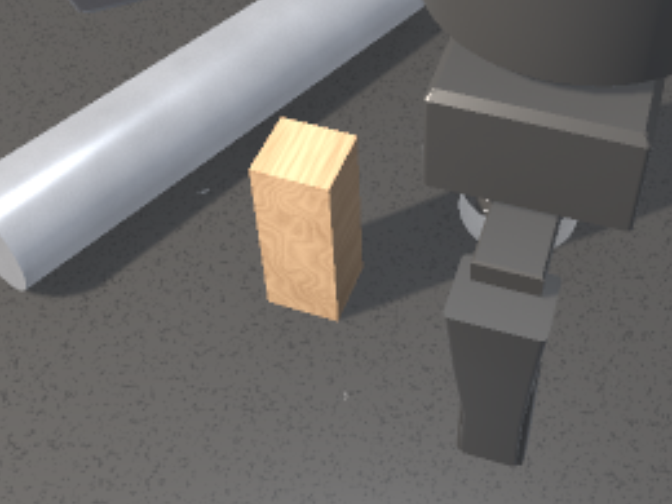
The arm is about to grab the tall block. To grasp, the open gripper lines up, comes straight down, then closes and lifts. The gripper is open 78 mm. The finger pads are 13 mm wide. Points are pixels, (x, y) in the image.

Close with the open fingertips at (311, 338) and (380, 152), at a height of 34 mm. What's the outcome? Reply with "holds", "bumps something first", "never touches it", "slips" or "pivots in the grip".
holds
